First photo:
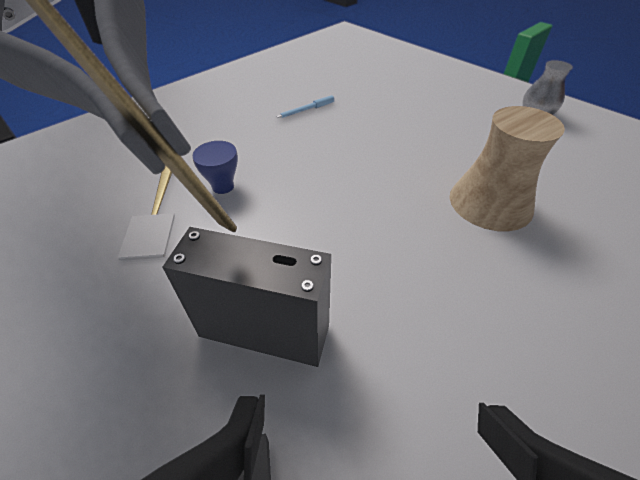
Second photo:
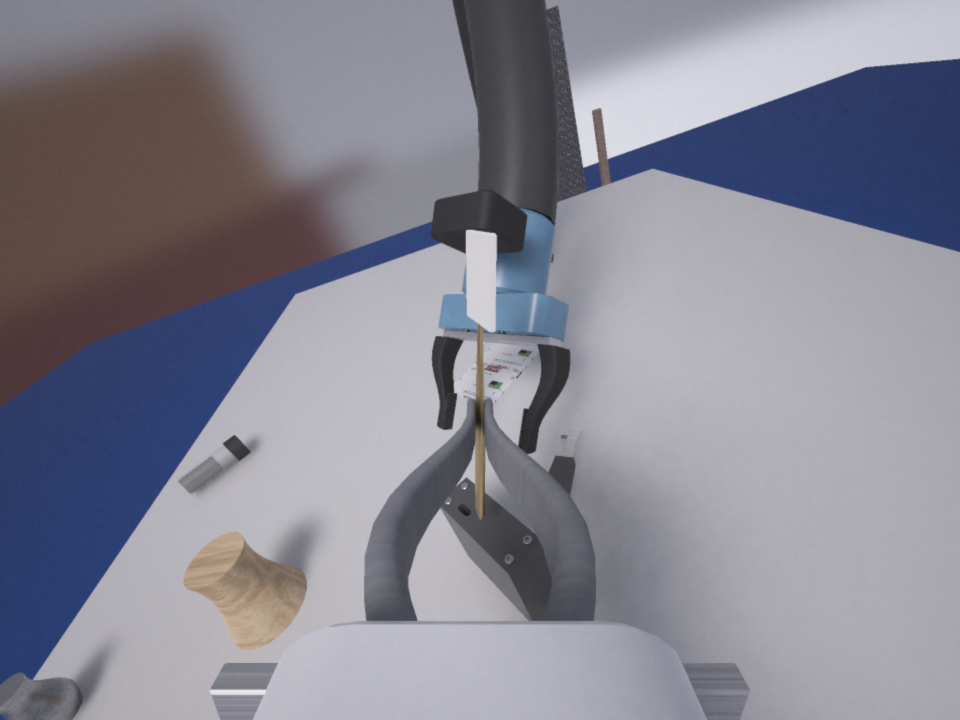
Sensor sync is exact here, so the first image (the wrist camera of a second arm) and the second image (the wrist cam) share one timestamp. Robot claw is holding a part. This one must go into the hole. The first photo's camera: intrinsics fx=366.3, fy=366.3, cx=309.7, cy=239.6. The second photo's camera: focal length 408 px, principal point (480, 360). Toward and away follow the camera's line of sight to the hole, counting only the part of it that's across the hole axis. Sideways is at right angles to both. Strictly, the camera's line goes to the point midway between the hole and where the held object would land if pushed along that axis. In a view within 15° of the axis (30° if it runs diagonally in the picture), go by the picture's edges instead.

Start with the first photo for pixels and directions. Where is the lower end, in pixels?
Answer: (230, 228)

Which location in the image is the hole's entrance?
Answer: (284, 260)

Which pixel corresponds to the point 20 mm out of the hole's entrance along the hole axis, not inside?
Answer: (280, 228)

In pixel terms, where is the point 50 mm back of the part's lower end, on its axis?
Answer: (173, 161)

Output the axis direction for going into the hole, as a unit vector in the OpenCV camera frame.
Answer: [0.02, 0.67, 0.74]

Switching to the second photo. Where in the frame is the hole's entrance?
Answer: (464, 509)

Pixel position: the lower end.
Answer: (480, 516)

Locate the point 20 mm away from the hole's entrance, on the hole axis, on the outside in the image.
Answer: (453, 489)

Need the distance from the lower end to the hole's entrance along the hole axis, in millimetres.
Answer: 14.3 mm

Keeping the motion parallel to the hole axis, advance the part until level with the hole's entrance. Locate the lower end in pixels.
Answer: (487, 530)

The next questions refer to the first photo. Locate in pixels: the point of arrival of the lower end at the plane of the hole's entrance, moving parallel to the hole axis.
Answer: (236, 251)

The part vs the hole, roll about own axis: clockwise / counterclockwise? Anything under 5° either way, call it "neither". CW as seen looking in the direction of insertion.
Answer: Clockwise

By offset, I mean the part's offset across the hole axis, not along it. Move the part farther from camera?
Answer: No

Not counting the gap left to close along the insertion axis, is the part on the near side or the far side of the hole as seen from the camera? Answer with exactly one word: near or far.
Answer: far

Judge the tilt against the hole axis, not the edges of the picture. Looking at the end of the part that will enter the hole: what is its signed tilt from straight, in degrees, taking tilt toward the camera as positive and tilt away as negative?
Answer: -19°

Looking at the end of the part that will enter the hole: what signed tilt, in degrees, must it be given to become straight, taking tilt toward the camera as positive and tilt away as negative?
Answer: 19°

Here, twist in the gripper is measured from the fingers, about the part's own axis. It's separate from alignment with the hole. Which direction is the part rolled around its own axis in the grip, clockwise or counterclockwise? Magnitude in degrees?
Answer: Counterclockwise, 20°

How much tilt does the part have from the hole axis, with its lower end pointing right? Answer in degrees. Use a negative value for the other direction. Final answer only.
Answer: 11

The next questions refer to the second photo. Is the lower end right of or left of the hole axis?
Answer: Right

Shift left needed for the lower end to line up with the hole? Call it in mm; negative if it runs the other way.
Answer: 6.2

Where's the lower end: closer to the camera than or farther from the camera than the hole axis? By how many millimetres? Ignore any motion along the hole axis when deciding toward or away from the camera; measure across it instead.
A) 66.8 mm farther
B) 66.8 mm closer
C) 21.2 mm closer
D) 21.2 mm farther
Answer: C

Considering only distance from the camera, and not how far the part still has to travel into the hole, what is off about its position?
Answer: It is too close to the camera
